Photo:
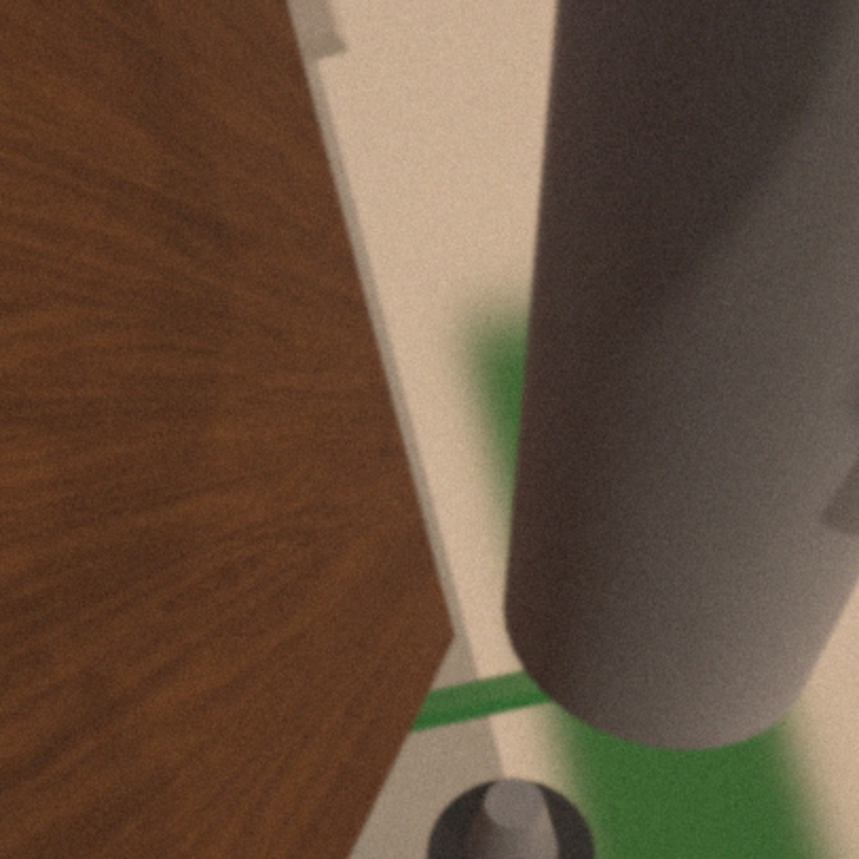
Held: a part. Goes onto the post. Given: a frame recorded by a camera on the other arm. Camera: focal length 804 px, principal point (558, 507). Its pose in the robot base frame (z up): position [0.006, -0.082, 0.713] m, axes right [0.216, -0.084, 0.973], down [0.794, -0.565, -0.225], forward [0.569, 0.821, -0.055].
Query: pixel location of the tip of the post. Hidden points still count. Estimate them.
(514, 802)
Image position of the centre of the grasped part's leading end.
(657, 615)
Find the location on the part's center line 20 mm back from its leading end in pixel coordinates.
(734, 339)
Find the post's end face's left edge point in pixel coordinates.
(485, 798)
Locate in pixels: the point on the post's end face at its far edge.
(519, 778)
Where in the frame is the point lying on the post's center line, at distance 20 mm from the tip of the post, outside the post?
(526, 597)
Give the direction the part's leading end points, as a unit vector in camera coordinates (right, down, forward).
[-0.10, 0.75, 0.65]
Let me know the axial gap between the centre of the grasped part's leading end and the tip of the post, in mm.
17.7 mm
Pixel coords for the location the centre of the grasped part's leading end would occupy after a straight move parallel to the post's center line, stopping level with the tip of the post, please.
(625, 788)
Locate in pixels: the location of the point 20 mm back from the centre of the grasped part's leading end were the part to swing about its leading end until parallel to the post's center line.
(711, 316)
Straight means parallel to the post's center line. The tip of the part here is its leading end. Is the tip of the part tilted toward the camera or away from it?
away
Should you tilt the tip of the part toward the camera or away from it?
toward
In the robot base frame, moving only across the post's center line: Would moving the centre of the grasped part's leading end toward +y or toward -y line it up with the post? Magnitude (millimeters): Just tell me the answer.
-y, 0.9 mm
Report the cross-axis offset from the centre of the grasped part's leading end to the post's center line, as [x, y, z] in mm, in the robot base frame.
[-2.4, -0.9, -8.2]
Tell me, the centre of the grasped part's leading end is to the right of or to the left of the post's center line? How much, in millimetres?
right, 8.2 mm
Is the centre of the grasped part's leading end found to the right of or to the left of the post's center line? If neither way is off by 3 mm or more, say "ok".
right
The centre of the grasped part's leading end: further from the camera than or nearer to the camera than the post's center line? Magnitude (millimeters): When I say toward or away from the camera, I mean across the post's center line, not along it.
further, 2.6 mm
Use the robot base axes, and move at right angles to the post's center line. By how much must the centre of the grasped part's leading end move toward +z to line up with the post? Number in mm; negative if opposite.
-8.2
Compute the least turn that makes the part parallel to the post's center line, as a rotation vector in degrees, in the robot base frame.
[-2, -2, -7]
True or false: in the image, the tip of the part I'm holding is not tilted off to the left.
False
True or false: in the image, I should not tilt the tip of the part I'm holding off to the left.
True
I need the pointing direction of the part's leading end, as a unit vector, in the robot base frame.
[0.94, 0.12, -0.31]
